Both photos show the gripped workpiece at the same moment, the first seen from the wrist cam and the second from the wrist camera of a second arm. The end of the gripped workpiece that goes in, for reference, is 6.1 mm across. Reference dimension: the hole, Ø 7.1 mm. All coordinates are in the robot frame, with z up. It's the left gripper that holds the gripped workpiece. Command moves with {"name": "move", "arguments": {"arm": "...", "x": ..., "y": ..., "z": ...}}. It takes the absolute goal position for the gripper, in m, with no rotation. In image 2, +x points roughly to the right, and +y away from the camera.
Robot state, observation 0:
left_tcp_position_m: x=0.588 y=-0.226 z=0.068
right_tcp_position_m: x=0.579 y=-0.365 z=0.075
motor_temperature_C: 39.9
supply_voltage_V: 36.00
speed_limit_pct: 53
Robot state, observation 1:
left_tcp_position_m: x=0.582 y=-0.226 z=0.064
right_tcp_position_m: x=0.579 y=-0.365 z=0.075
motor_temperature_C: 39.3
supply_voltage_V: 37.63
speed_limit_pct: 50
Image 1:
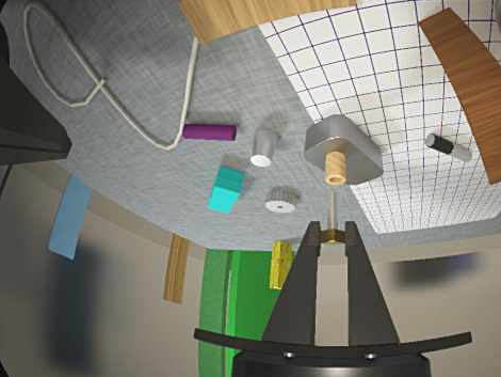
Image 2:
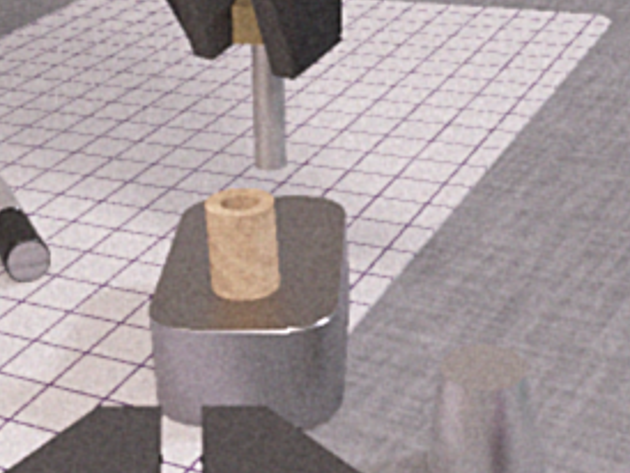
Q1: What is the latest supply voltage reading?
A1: 37.63 V

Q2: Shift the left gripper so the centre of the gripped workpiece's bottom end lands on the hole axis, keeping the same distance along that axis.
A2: {"name": "move", "arguments": {"arm": "left", "x": 0.576, "y": -0.230, "z": 0.064}}
